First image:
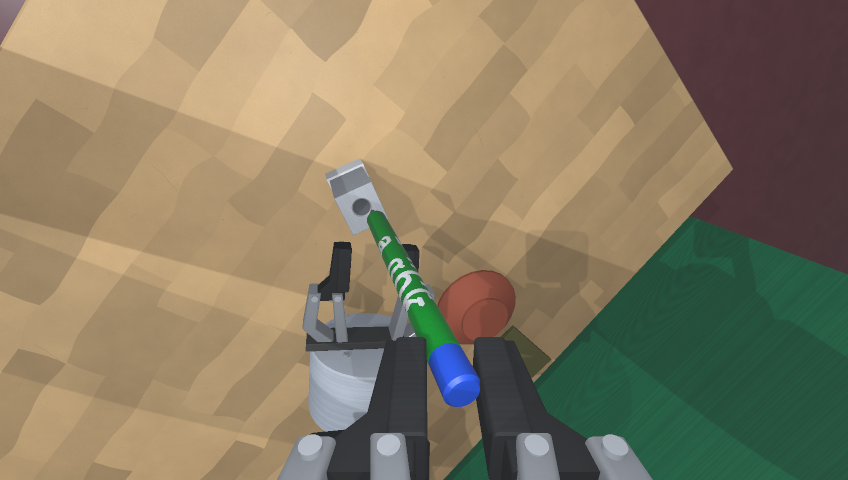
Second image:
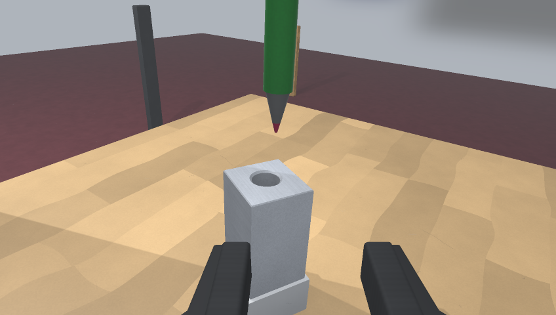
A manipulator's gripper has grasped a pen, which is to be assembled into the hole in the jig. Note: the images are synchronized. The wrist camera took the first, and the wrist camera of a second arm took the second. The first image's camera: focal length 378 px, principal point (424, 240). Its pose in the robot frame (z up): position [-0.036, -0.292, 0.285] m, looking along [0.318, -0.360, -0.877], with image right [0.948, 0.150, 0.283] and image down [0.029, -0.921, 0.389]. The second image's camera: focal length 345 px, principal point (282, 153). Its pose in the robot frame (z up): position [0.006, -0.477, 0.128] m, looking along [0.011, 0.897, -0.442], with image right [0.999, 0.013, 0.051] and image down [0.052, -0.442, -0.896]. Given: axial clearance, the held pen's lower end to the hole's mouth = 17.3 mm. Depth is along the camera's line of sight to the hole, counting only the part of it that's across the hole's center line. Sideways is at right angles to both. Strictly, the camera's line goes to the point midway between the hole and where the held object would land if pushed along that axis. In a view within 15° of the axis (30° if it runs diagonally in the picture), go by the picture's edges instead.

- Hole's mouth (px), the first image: (361, 207)
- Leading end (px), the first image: (371, 210)
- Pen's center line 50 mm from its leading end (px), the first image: (389, 245)
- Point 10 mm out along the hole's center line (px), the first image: (364, 212)
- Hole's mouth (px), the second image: (266, 178)
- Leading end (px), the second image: (275, 132)
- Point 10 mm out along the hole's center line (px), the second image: (266, 154)
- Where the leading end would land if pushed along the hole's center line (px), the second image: (274, 172)
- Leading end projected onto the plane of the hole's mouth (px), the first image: (367, 201)
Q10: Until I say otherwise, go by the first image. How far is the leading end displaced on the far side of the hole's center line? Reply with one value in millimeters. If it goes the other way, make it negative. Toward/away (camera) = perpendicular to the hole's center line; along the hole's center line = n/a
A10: -2.3
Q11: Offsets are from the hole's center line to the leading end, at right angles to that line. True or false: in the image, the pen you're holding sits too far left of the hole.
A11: False
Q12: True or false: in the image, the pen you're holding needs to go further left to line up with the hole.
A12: True
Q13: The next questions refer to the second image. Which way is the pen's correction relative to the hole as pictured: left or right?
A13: Left
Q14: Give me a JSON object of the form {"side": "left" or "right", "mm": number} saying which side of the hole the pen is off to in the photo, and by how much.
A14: {"side": "right", "mm": 3.0}
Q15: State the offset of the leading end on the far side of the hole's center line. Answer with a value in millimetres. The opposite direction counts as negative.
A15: 4.1
